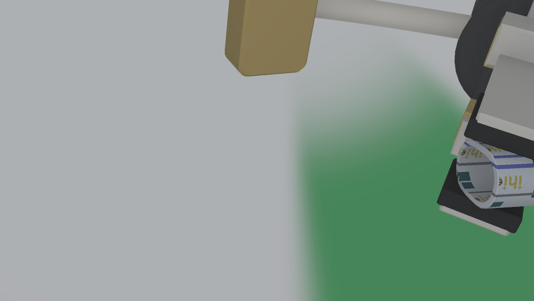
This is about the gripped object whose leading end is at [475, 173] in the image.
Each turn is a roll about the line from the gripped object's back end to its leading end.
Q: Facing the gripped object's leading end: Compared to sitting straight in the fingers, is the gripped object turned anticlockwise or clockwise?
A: Anticlockwise

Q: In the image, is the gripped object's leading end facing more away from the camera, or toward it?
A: Toward

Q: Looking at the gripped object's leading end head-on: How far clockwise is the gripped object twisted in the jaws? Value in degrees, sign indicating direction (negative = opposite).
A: -10

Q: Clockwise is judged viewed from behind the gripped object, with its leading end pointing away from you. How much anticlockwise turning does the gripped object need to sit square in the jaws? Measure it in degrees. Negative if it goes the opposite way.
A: 10

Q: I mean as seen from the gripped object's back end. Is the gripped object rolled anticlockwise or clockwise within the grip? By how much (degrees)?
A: 10° clockwise
